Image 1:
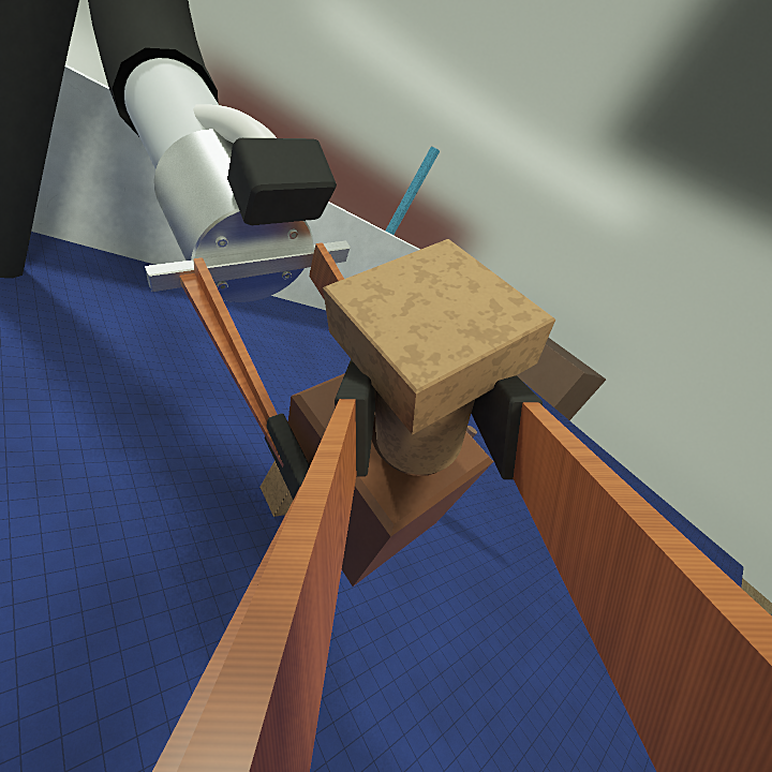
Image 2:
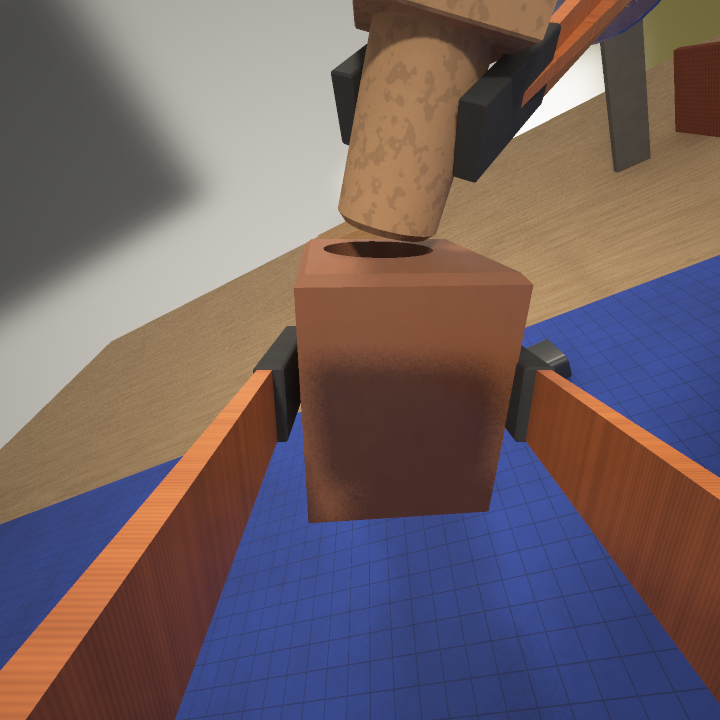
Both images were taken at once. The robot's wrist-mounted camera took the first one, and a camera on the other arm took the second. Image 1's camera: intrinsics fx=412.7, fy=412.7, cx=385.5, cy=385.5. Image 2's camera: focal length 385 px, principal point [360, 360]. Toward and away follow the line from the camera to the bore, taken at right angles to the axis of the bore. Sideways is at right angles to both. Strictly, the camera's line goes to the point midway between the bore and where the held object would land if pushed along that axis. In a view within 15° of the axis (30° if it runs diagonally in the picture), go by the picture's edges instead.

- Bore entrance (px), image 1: [413, 435]
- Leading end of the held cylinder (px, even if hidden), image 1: [418, 438]
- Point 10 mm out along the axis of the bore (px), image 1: [422, 419]
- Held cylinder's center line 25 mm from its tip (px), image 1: [424, 390]
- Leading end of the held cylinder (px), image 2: [385, 227]
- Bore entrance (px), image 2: [377, 248]
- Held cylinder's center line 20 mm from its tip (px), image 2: [405, 145]
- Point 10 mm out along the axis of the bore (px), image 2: [378, 208]
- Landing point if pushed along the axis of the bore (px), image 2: [384, 246]
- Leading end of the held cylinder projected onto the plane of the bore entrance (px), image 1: [414, 446]
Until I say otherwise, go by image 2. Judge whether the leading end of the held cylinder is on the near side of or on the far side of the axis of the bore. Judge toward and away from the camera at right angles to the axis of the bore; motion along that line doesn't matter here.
Far side
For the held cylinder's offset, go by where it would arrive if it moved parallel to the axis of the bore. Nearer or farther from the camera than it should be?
farther
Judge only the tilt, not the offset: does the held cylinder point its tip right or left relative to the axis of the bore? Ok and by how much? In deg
12 degrees left
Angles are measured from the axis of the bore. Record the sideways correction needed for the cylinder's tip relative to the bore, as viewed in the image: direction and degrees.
Right, 12°
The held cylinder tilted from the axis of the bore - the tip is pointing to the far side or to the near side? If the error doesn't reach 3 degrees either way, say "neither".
Far side
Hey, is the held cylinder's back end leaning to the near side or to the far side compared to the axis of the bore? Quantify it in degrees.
7 degrees to the near side
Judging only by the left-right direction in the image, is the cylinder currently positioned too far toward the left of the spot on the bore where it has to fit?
No
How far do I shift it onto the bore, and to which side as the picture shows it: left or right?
1.9 mm to the left
